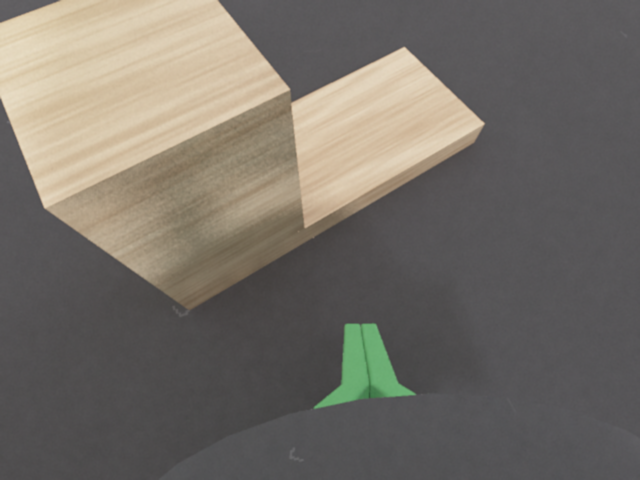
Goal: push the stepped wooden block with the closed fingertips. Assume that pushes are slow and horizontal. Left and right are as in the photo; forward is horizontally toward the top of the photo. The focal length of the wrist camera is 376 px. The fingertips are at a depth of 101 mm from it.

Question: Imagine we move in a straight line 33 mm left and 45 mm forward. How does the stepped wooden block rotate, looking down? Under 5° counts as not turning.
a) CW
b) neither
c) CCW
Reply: b

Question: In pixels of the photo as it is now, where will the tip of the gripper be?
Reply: (251, 194)
